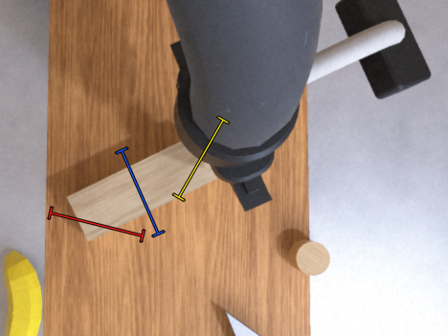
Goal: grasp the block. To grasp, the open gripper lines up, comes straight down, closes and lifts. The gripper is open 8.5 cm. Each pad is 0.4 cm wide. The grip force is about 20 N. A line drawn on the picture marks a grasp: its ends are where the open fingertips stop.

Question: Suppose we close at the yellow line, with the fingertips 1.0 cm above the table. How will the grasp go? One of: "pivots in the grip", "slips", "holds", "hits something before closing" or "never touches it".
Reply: hits something before closing
